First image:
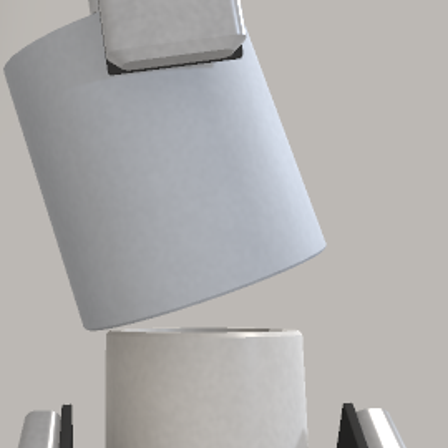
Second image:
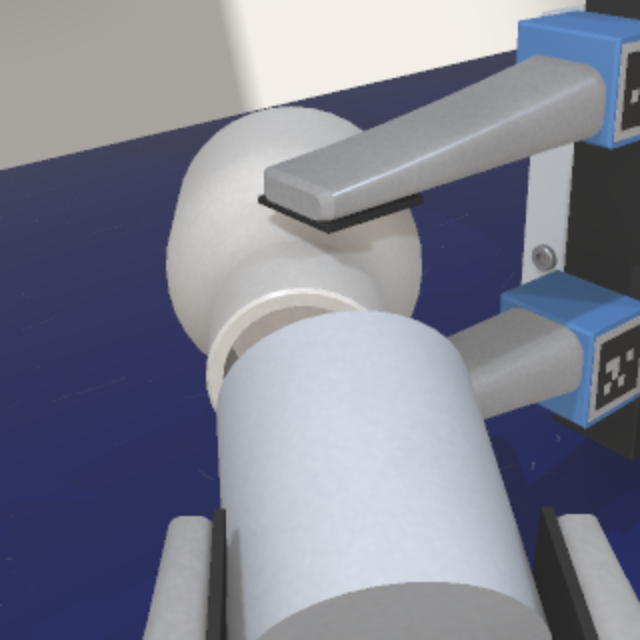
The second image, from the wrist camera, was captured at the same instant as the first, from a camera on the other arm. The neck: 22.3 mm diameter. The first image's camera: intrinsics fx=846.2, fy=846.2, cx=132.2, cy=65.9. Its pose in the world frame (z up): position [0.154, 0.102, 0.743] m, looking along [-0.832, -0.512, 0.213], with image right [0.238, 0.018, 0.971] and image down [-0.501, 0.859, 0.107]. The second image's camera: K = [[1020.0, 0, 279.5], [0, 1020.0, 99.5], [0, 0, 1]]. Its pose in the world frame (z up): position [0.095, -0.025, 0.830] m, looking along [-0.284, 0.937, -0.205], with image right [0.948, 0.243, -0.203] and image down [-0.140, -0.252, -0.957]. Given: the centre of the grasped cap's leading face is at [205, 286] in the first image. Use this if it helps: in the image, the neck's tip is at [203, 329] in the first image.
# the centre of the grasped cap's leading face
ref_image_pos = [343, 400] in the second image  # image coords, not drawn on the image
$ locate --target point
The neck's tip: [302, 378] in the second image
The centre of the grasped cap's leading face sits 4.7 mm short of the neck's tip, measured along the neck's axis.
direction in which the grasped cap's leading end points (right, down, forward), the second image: [-0.09, -0.55, 0.83]

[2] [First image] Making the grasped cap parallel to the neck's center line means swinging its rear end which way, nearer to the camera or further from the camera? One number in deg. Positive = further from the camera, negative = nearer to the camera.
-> 7

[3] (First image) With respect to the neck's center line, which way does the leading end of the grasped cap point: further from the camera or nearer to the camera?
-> further

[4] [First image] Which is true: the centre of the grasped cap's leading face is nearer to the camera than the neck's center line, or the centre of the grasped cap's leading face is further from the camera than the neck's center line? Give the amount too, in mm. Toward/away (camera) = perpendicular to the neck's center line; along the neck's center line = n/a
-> nearer, 4.4 mm

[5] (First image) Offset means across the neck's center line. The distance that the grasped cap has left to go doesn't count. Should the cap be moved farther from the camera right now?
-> Yes
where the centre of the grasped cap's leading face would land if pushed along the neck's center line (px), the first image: [206, 331]
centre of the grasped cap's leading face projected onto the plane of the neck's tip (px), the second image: [340, 378]
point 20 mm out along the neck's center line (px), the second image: [310, 484]
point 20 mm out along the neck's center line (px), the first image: [199, 157]
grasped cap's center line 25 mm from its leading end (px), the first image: [133, 77]
